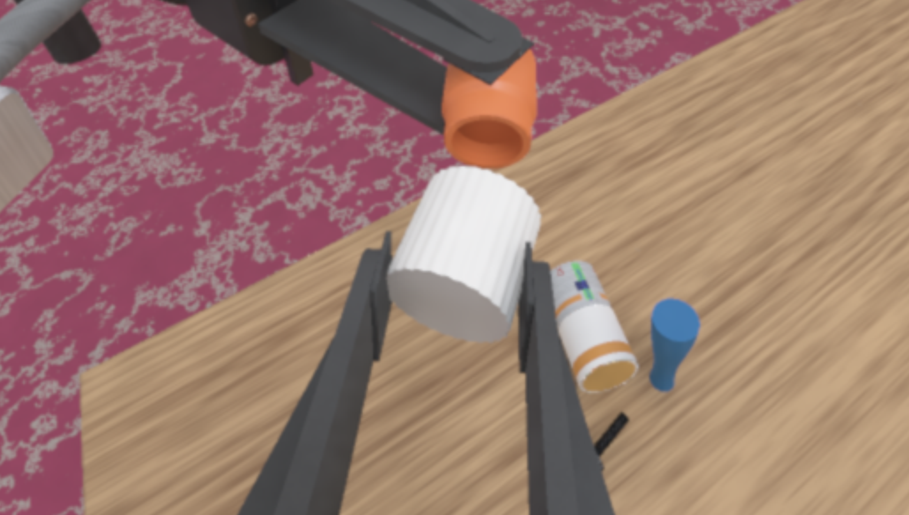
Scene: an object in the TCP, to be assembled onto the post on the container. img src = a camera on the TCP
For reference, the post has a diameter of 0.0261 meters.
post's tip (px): (487, 143)
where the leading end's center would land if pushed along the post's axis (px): (487, 143)
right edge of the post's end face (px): (529, 146)
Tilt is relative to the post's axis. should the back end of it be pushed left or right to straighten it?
right
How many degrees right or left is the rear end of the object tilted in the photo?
15° left.
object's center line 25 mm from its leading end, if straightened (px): (478, 295)
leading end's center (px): (483, 205)
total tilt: 15°
